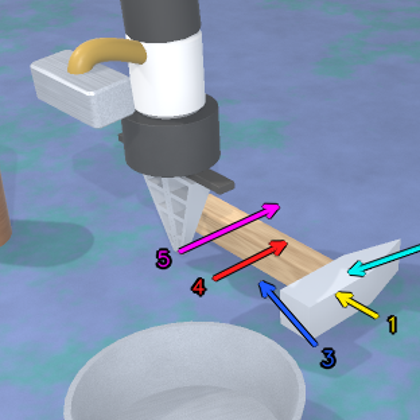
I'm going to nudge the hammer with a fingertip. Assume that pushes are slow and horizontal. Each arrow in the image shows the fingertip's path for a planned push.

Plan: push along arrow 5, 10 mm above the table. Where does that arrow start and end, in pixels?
From (180, 251) to (276, 206)

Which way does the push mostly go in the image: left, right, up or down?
right

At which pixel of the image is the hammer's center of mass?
(332, 285)

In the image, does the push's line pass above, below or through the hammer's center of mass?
Above it

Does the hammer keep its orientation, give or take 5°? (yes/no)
no
